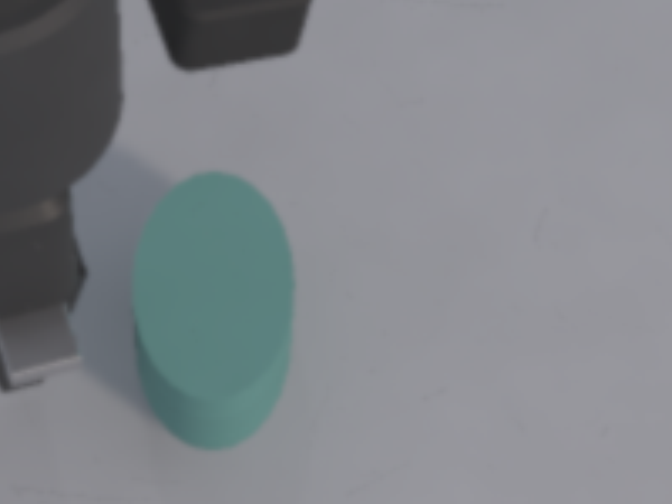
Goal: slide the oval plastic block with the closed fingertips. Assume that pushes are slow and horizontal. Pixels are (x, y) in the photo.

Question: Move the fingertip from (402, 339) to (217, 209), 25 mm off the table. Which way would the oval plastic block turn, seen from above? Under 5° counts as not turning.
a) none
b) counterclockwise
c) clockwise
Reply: b

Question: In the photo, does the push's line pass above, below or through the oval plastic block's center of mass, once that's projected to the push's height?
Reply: Above it

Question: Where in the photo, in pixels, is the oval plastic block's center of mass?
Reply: (213, 310)

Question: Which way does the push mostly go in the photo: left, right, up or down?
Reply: left
